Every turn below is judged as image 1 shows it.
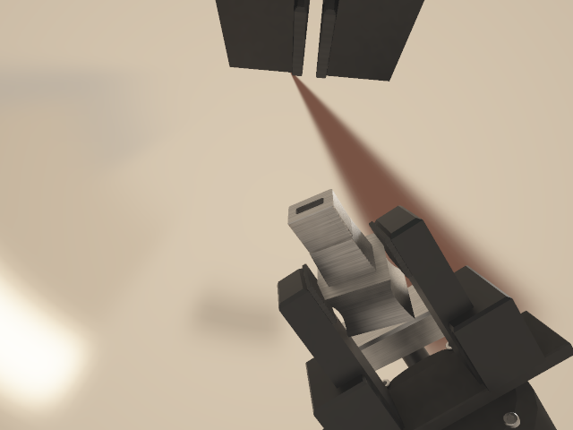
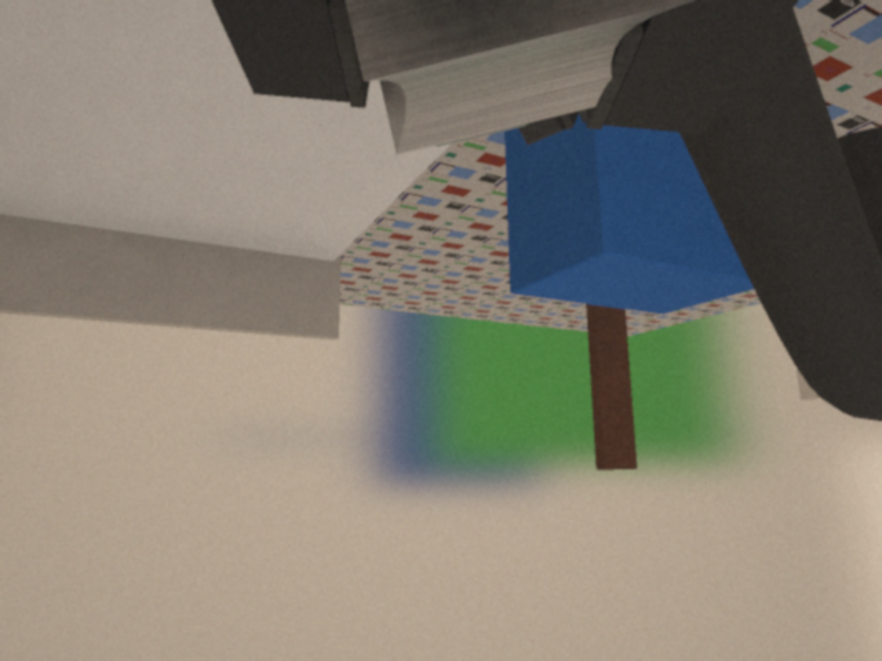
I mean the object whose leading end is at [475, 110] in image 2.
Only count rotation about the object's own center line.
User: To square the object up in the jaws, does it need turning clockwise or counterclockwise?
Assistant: counterclockwise
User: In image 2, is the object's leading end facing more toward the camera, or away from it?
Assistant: away
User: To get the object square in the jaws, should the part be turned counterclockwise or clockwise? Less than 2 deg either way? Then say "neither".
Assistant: counterclockwise
